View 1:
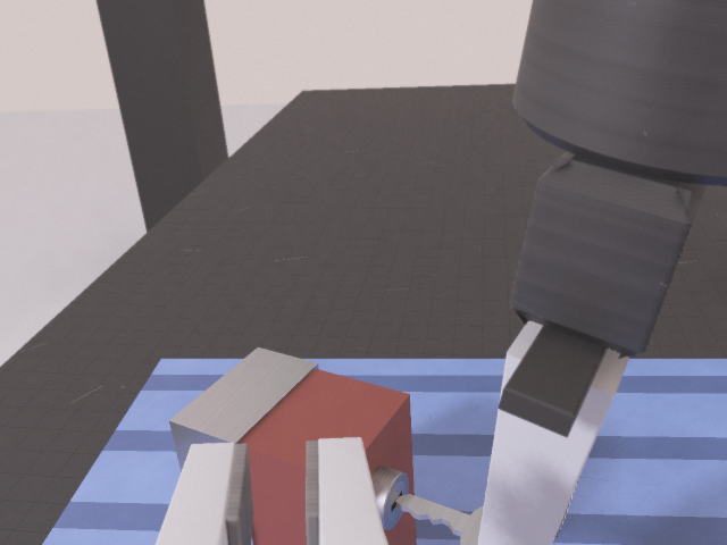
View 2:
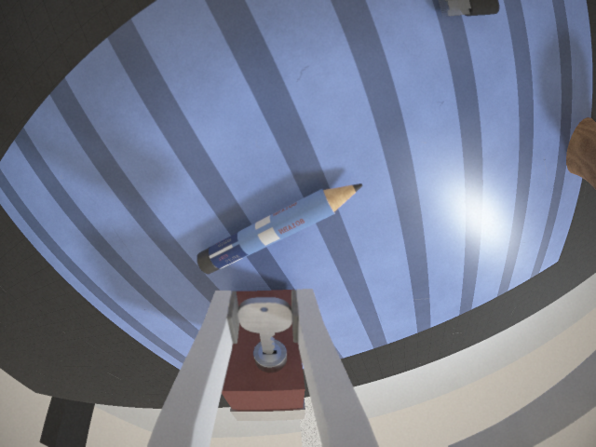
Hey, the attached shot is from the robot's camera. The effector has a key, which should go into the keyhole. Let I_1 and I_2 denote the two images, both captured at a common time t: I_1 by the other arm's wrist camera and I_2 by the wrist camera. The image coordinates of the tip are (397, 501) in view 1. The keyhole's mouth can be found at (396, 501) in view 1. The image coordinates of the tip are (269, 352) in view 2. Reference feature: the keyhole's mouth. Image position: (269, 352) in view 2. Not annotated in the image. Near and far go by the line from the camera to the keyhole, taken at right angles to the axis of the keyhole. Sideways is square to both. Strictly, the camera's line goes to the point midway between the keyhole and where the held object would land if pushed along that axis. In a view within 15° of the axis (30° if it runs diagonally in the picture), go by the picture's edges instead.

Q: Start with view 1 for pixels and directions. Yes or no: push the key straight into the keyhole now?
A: Yes. It's lined up and straight, so slide it straight in.
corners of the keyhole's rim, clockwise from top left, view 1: (402, 490), (402, 496), (391, 512), (391, 506)
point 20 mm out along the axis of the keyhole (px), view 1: (449, 519)
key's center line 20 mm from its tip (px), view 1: (449, 520)
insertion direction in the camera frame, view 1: [-0.87, -0.16, 0.46]
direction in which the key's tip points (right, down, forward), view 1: [-0.87, -0.17, 0.46]
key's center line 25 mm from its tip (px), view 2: (267, 331)
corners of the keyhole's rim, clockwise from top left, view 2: (262, 350), (276, 350), (276, 354), (262, 354)
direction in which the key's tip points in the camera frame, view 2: [-0.02, 0.81, 0.58]
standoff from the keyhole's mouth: 0.2 mm
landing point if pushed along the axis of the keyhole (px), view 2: (269, 352)
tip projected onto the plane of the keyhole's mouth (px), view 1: (396, 501)
